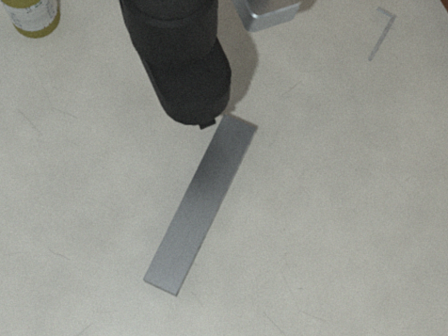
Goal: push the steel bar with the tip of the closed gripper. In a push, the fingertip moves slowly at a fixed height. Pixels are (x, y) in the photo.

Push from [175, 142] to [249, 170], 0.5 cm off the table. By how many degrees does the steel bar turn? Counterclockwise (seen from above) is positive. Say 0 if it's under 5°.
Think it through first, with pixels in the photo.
In the photo, it goes mostly right.
The center of mass is at [200, 204].
The push's line passes above the center of mass.
Pushing right, above the center of mass, turns it clockwise.
Answer: -31
